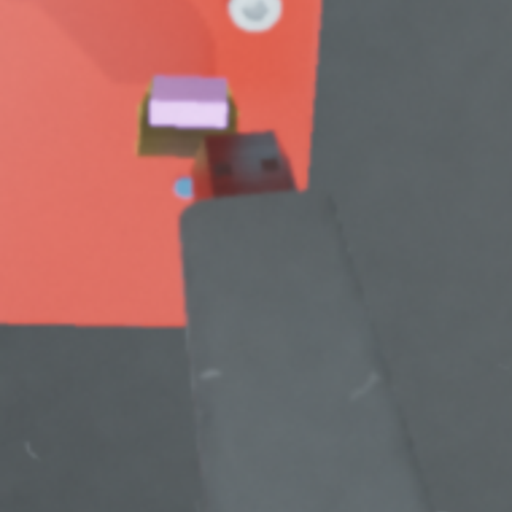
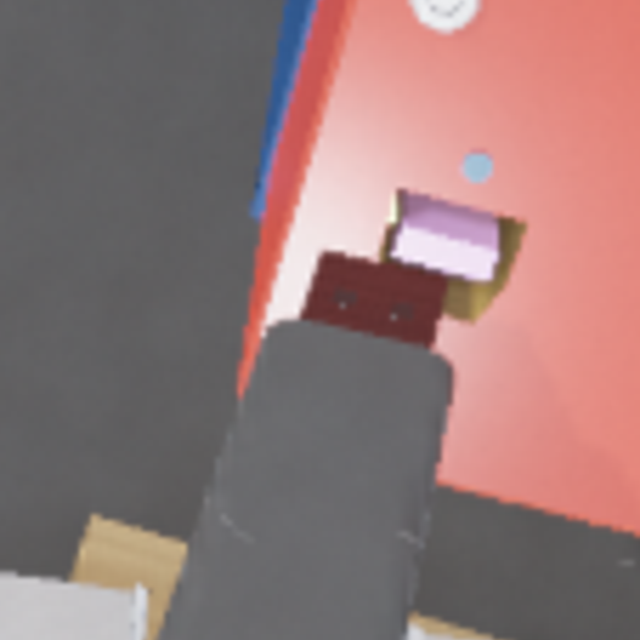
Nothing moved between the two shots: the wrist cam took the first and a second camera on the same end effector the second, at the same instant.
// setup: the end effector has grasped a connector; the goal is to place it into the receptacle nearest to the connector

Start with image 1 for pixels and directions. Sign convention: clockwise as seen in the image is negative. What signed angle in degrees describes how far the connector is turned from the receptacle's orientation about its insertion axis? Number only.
5
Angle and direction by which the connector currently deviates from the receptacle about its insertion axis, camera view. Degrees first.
5° counterclockwise
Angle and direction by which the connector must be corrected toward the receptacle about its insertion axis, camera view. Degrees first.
5° clockwise
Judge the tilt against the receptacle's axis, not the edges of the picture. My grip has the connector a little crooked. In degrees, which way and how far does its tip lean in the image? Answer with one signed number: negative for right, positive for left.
6°
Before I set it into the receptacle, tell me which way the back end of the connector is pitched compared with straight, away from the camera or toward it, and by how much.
Toward the camera by 2°
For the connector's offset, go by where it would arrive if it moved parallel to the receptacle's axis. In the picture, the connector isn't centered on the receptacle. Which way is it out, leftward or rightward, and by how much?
Rightward, 4 mm
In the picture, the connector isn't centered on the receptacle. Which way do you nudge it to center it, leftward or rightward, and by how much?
Leftward, 4 mm
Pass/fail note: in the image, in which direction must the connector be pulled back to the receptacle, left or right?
Left
